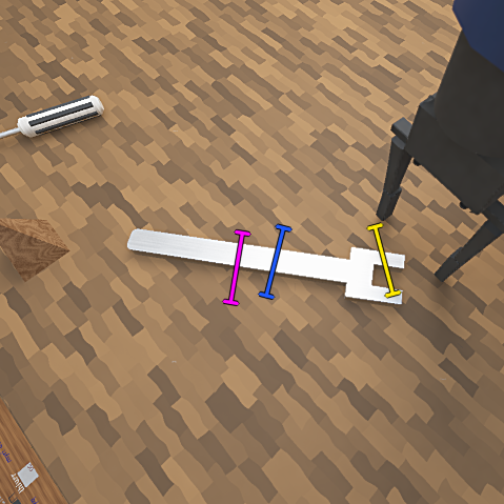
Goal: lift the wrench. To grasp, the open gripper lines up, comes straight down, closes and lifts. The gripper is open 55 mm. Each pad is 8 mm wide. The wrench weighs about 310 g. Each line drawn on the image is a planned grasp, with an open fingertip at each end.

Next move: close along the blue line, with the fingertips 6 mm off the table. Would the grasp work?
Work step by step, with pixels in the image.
Open fingertips: [266, 295] and [283, 227]
Way in: clear.
The fingers overlap it by 4 mm from their tips.
Width at the pads: 16 mm
Once gripped, the pads press on it head-on.
Weight: about 310 g
Center of mass: [276, 262], 1 mm horizontally from the middle of where it's gripped
The pads can hold that.
Answer: Yes
